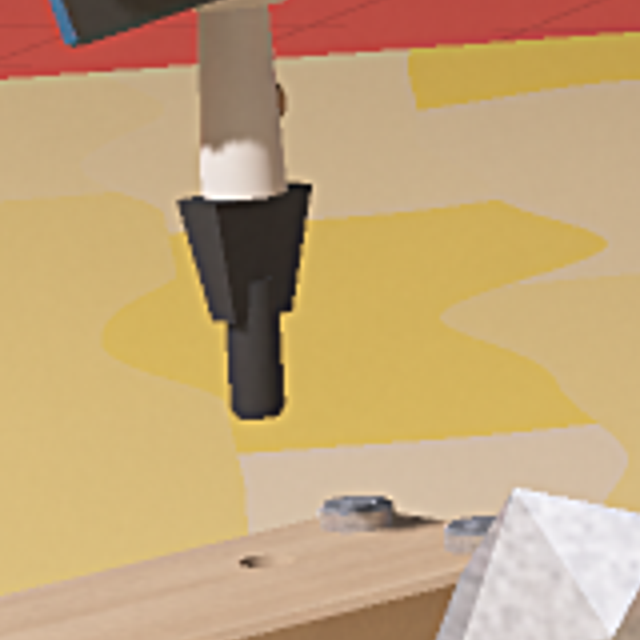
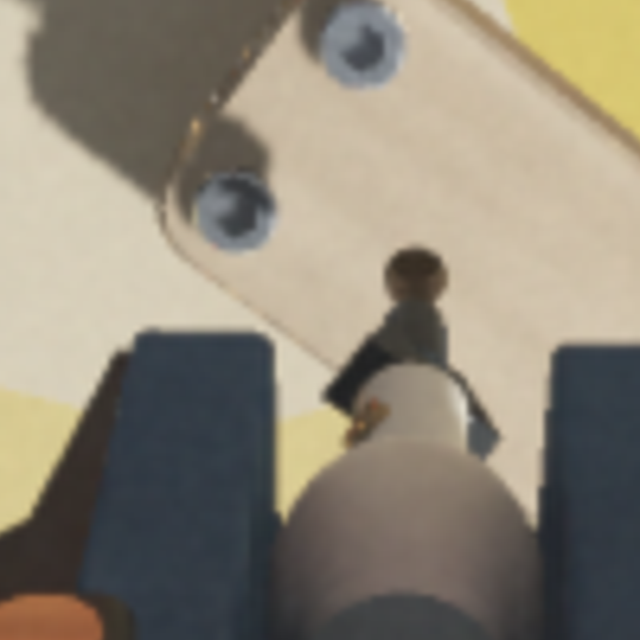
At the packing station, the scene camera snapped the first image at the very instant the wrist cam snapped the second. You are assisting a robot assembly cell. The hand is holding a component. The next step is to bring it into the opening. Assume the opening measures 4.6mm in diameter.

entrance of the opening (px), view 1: x=267, y=561
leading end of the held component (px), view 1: x=258, y=414
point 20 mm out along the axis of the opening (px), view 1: x=251, y=305
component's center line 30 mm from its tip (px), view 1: x=233, y=27
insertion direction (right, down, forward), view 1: [0.08, 0.97, 0.21]
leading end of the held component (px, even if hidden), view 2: x=414, y=326
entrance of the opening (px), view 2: x=415, y=278
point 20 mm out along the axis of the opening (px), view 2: x=412, y=368
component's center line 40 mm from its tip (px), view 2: x=406, y=586
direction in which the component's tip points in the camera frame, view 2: [0.01, -0.41, 0.91]
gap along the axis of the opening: 11.5 mm
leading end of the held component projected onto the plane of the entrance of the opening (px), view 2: x=415, y=278
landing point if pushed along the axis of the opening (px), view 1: x=267, y=561

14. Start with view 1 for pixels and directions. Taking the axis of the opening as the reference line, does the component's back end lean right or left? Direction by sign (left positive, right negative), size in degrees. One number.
0.0

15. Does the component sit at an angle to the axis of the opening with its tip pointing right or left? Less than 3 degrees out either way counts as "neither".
neither

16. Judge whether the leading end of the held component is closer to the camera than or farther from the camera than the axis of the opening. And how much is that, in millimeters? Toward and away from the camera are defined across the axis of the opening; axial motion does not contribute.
0.0 mm
